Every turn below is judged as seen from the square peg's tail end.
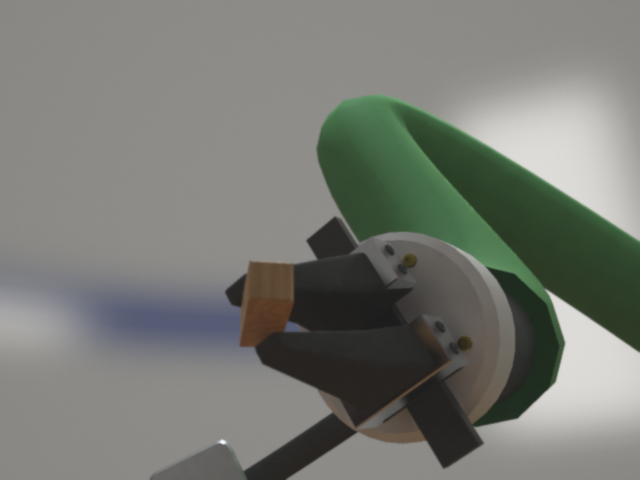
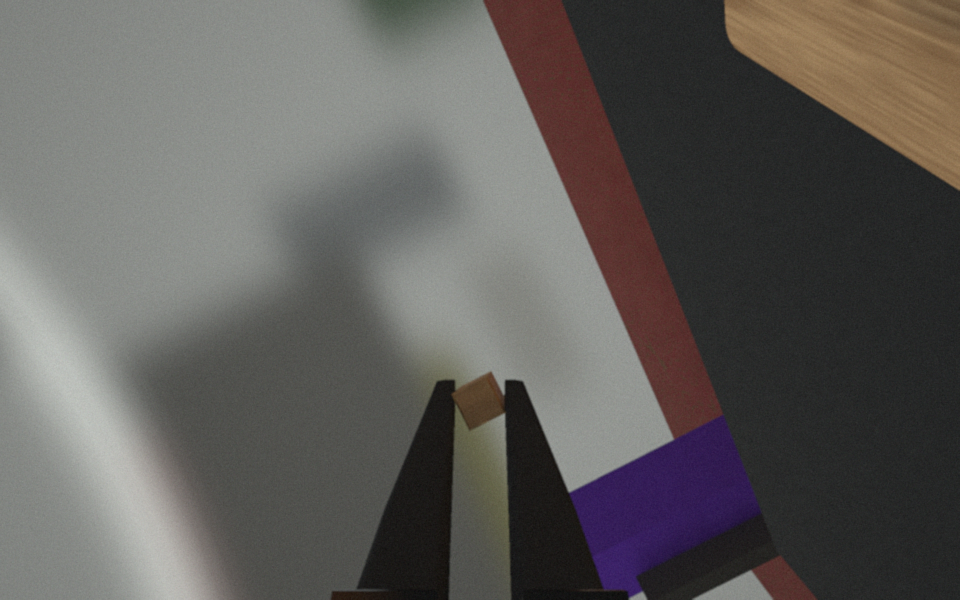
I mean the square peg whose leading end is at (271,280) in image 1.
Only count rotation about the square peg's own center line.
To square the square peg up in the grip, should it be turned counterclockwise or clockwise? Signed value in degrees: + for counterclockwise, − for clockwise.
-27
